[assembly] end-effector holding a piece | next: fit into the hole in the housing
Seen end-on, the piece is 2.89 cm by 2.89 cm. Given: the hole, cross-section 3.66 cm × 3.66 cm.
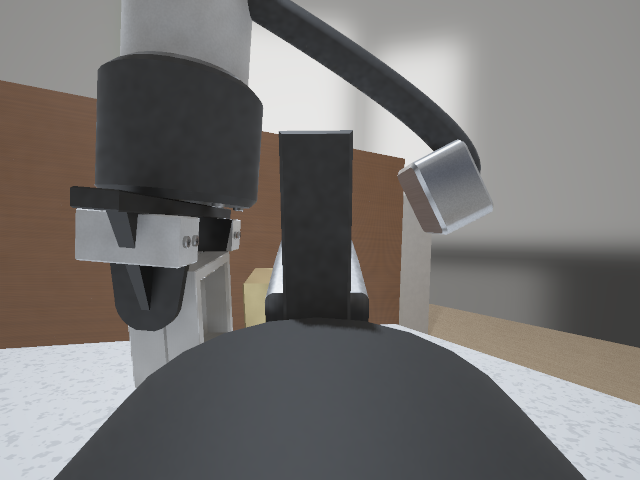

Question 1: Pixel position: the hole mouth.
(217,310)
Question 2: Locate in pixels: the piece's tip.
(249,303)
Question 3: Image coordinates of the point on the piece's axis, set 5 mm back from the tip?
(259,303)
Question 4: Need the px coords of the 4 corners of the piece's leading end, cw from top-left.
(253,269), (255,318), (245,341), (242,284)
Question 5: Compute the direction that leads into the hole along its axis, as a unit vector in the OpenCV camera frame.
[-1.00, 0.00, 0.01]
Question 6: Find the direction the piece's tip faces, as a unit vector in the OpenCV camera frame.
[-1.00, 0.01, 0.01]
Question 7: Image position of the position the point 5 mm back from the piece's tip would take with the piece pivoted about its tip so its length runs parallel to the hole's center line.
(259,303)
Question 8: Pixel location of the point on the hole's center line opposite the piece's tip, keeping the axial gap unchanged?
(244,310)
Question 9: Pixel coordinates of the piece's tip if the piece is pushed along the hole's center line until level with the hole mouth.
(225,303)
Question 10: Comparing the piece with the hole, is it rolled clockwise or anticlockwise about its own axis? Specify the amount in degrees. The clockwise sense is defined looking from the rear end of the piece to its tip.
Anticlockwise, 2.2°
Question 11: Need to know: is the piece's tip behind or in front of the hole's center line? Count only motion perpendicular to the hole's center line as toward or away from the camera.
Behind
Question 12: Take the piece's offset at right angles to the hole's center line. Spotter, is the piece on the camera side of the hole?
No
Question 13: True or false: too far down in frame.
False
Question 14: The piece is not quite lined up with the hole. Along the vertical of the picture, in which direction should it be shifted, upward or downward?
Downward
